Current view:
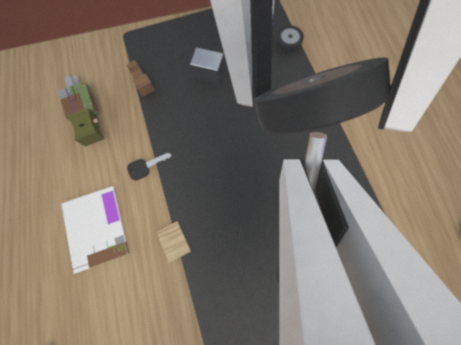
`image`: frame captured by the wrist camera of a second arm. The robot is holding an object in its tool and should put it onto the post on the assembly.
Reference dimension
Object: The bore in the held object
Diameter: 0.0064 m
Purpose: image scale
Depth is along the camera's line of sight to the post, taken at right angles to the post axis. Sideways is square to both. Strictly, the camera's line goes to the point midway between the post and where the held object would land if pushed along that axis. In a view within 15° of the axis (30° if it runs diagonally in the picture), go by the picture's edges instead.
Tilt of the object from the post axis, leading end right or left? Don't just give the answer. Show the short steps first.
Leading end at x=319, y=111
10 mm back along its center line: x=313, y=76
If it were straight, that would be at x=327, y=75
The difference has a component of 13.6 px left
At about 3.84 px/mm, that's 13.6 / 3.84 = 3.5 mm
Its back end leans asin(3.5 / 10) = 20° that way, so its leading end points right
So: Right
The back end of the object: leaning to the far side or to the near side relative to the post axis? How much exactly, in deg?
Far side, 2°
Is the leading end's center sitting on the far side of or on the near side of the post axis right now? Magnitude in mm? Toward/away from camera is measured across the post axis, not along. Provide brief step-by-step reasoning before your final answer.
Leading end at x=319, y=111, post at x=318, y=135
Gap along the axis ≈ 9.4 mm
Pushed straight on, it lands at x=313, y=141
Its miss has a component of 6.9 px to the near side
Scale that way ≈ 1.17 px/mm
Offset = 6.9 / 1.17 = 5.9 mm
So: Near side, 5.9 mm
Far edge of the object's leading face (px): x=323, y=99
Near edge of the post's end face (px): x=317, y=138
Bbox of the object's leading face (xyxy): [261, 91, 391, 134]
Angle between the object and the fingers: 22°
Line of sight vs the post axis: 69°
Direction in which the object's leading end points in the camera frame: [0.32, 0.88, 0.35]
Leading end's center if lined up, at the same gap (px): x=324, y=106
